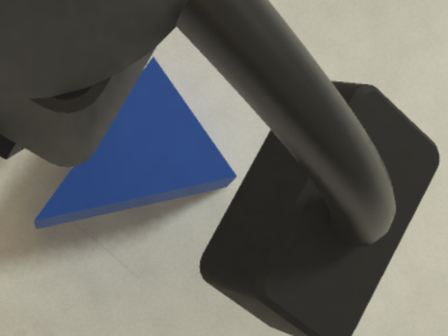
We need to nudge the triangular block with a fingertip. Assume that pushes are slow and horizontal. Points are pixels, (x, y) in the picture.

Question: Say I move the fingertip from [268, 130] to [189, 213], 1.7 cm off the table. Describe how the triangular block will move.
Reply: It slides, and turns clockwise by about 40° (seen from above).
